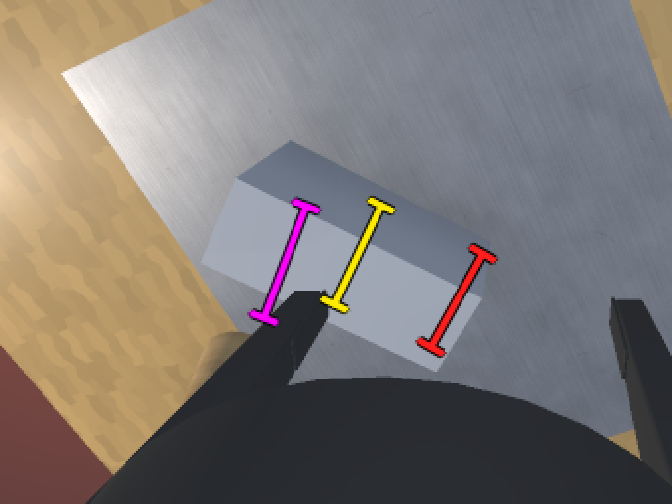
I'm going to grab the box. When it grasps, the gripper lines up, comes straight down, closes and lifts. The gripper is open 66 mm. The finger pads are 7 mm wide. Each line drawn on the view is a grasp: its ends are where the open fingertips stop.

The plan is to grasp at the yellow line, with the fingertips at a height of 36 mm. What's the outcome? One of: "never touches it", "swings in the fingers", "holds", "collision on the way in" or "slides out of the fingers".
holds
